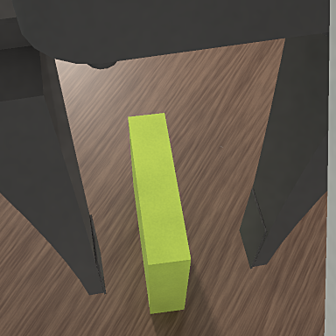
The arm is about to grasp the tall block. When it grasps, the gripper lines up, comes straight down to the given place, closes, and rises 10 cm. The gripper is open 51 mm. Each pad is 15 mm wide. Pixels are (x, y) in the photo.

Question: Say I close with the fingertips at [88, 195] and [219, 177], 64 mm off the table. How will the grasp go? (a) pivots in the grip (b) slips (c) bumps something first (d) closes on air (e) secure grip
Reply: d
